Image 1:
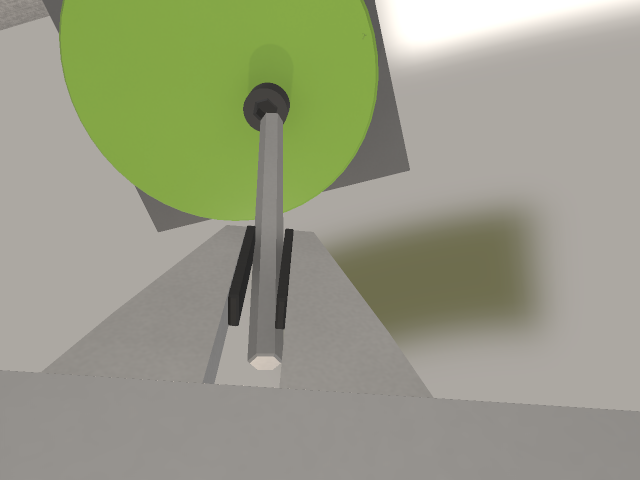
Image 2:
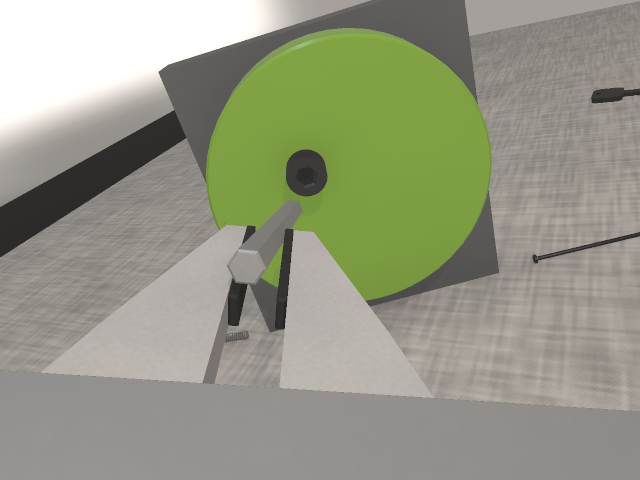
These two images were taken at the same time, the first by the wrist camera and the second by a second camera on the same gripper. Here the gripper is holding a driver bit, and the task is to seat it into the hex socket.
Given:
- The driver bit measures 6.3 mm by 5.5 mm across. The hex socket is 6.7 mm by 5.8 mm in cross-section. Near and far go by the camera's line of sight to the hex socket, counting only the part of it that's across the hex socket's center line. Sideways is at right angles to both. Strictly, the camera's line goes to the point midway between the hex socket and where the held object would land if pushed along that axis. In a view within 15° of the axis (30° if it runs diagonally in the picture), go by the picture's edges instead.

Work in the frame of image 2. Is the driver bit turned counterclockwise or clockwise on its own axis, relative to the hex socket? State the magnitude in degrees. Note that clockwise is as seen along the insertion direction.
Clockwise, 21°

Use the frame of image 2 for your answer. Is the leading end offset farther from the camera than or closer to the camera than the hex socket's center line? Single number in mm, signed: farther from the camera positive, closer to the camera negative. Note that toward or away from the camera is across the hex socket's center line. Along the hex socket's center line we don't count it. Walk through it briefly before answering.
Image 2: leading end at (292, 209), hex socket at (306, 177)
Image 1: leading end at (271, 120), hex socket at (265, 110)
Let g be the gap along the axis, d the offset away from image 2's camera, and s the offset to the right in image 2
s ≈ -4.9 mm
In image 2 it looks 9.4 mm out along the axis: 0.36 g + 0.93 d + 0.04 s = 9.4
In image 1 it looks 1.4 mm out along the axis: 0.29 g - 0.81 d + 0.51 s = 1.4
Solving: g = 20.3 mm, d = 2.5 mm
=> 2.5

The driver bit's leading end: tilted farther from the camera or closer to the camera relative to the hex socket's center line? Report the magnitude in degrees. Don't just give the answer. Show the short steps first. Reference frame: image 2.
Leading end at (292, 209)
50 mm back along its center line: (269, 238)
If it were straight, that would be at (293, 306)
The difference has a component of 61.7 px closer to the camera
At about 3.99 px/mm, that's 61.7 / 3.99 = 15.5 mm
Its rear end leans asin(15.5 / 50) = 18° that way, so its leading end points farther from the camera
=> Farther, 18°
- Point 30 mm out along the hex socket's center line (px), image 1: (249, 139)
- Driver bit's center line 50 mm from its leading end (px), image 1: (268, 254)
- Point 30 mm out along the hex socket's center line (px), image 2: (309, 215)
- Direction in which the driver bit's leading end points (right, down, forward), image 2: [0.04, -0.18, 0.98]
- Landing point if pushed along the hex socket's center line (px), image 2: (292, 184)
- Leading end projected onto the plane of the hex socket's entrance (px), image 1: (280, 103)

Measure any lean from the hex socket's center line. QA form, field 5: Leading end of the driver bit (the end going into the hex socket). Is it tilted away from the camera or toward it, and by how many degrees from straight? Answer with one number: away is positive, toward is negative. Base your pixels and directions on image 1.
-13°

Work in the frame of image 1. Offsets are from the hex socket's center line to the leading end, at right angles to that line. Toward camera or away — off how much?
4.6 mm toward the camera.
